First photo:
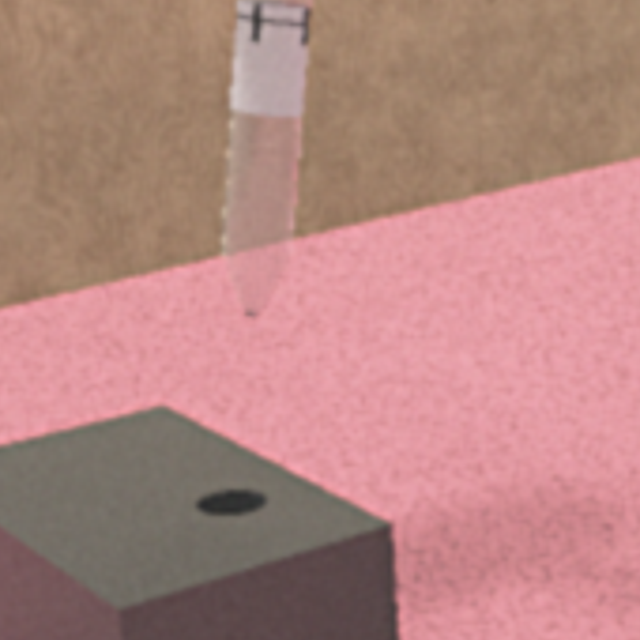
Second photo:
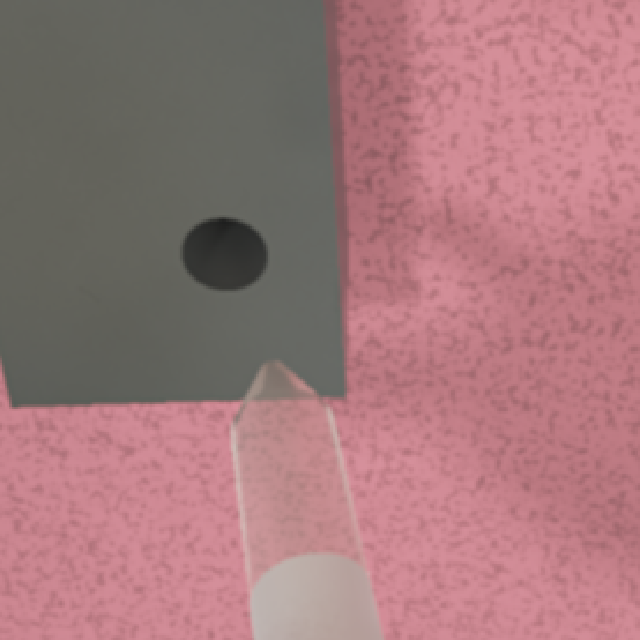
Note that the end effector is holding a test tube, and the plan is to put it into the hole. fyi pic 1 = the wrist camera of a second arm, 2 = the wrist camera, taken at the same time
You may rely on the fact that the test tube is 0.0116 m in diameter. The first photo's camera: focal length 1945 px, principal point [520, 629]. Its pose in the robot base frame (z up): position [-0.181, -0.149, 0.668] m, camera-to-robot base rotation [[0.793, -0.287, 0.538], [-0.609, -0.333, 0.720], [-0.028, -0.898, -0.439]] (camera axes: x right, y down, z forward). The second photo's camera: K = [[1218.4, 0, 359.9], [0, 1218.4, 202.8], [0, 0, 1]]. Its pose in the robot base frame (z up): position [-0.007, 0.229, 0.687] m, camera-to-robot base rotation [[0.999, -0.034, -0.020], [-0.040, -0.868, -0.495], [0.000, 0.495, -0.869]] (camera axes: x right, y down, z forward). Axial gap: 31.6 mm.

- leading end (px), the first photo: [251, 315]
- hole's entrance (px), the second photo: [224, 255]
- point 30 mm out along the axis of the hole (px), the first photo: [215, 338]
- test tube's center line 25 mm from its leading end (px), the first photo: [262, 169]
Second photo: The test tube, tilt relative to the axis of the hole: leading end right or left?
left
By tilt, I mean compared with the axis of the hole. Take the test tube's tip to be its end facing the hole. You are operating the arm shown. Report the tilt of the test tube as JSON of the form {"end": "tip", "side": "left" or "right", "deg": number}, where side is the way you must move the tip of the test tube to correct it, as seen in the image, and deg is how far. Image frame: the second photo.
{"end": "tip", "side": "right", "deg": 10}
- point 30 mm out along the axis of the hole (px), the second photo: [200, 385]
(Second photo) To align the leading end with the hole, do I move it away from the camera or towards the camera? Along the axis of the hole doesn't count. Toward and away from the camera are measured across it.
away
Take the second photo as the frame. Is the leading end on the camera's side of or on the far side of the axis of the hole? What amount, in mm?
5 mm to the camera's side
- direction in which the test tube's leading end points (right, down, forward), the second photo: [-0.17, -0.51, 0.85]
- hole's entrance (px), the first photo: [231, 502]
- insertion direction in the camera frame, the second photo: [0.00, -0.50, 0.87]
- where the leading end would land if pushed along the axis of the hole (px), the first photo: [267, 485]
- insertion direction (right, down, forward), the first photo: [0.03, 0.90, 0.44]
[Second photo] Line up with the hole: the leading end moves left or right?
left
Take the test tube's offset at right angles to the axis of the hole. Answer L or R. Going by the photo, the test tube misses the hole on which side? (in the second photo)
R
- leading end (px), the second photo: [273, 370]
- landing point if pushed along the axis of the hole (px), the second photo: [286, 234]
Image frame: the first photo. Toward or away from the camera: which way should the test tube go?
Toward the camera
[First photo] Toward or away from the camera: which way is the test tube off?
Away from the camera
